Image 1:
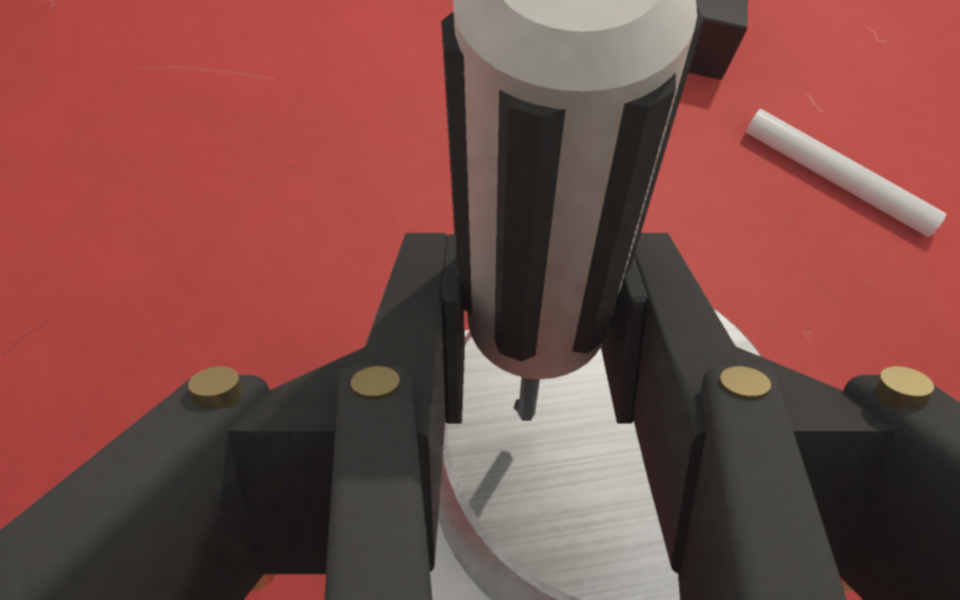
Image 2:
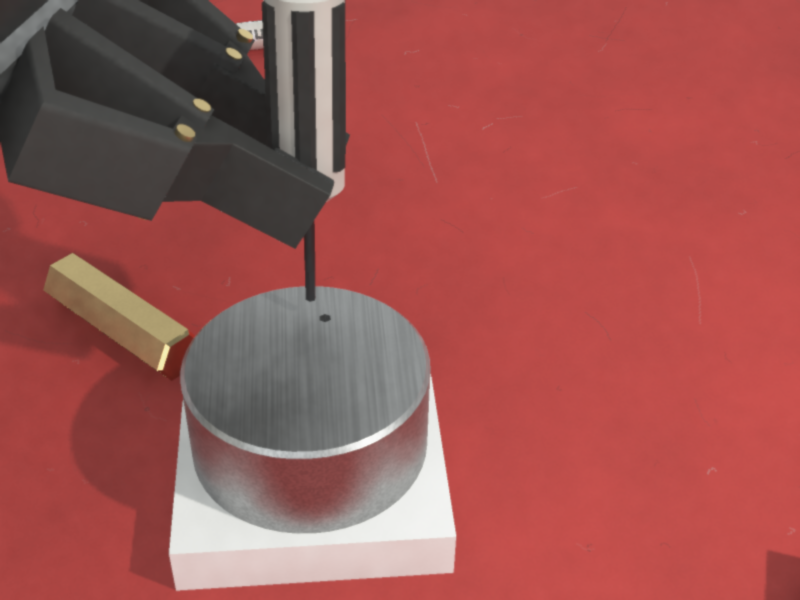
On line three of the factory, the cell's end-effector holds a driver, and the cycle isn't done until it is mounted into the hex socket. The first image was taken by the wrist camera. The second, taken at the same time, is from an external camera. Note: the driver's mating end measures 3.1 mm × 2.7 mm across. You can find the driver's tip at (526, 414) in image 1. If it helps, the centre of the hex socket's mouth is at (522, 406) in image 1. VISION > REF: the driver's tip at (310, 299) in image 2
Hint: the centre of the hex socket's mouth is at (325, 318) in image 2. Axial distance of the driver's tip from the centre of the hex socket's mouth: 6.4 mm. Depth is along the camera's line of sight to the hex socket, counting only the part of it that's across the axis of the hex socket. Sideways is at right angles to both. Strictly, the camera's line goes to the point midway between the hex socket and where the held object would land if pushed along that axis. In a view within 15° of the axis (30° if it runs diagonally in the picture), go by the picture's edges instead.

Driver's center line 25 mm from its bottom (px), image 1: (533, 352)
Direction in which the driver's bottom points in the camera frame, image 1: [0.00, 0.49, 0.87]
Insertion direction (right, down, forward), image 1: [-0.11, 0.49, 0.87]
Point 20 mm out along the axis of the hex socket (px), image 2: (322, 263)
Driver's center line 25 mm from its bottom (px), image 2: (309, 223)
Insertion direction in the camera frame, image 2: [-0.01, 0.77, 0.64]
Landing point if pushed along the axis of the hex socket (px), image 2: (311, 316)
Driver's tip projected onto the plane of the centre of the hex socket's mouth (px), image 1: (521, 426)

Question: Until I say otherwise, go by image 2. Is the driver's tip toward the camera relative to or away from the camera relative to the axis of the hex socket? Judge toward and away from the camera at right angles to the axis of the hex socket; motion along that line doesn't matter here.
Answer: Away

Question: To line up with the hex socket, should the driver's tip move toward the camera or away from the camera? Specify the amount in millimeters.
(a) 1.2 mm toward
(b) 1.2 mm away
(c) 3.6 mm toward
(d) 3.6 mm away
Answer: a

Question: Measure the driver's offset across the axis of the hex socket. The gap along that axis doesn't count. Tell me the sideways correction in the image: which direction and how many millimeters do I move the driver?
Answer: Right, 3.9 mm

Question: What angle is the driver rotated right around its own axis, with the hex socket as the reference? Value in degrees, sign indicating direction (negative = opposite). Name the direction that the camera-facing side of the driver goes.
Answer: -11

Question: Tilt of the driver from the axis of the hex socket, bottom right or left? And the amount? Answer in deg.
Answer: 1 deg left

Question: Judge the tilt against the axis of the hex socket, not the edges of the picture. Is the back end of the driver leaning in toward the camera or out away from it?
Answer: away

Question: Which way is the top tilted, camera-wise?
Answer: Away from the camera.

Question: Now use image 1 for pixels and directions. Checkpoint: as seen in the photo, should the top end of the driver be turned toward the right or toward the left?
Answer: right
